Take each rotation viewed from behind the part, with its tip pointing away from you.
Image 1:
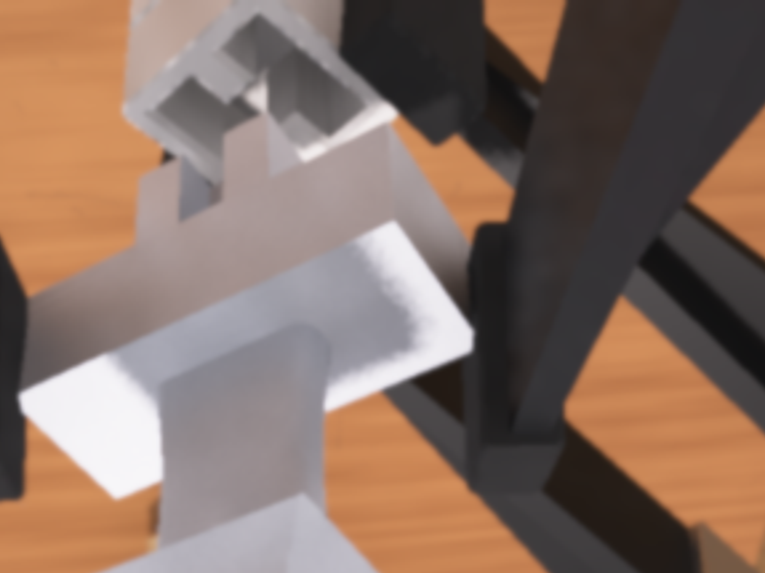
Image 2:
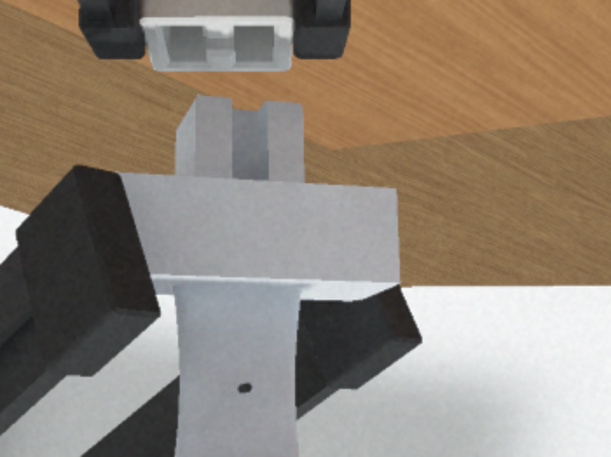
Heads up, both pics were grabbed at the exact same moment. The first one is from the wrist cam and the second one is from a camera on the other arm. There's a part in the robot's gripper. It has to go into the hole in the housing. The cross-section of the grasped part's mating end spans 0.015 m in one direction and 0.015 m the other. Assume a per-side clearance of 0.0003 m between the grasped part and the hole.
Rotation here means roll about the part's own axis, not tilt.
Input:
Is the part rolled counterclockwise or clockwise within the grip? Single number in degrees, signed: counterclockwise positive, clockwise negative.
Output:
30
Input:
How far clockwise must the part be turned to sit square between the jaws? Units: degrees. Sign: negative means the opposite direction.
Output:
30
